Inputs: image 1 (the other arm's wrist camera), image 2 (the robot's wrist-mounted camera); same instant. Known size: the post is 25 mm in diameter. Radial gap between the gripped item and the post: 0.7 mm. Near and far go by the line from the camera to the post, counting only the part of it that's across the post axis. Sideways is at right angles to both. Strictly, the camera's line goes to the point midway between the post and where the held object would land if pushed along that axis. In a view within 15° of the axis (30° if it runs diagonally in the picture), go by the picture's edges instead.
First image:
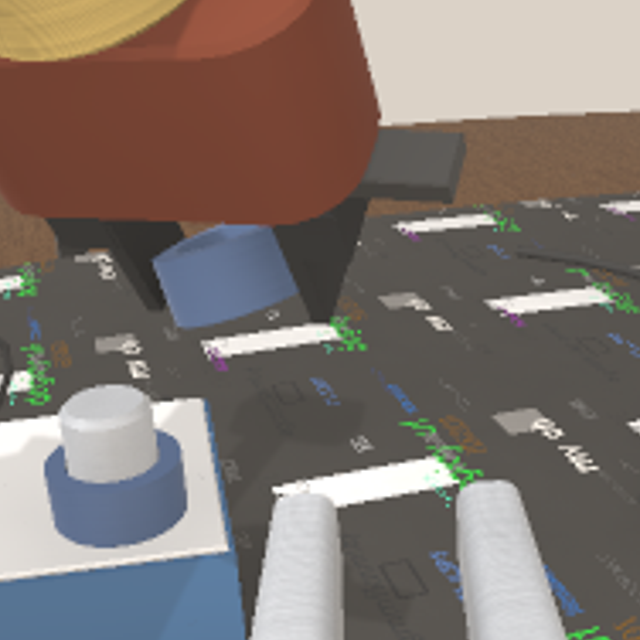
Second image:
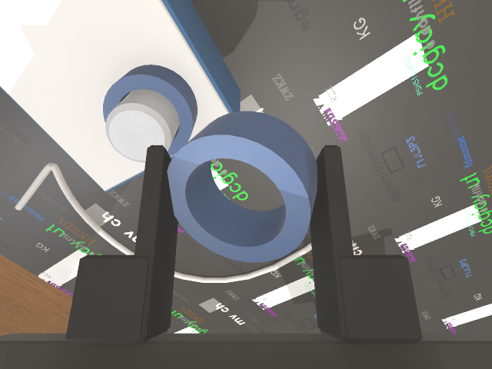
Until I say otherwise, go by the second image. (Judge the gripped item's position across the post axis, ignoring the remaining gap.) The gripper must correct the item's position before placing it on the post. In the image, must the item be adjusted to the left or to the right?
To the left
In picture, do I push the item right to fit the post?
No
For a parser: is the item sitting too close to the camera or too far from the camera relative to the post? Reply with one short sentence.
It is too close to the camera.
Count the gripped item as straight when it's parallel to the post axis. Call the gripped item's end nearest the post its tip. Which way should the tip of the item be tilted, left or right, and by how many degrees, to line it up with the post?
Left, 17 degrees
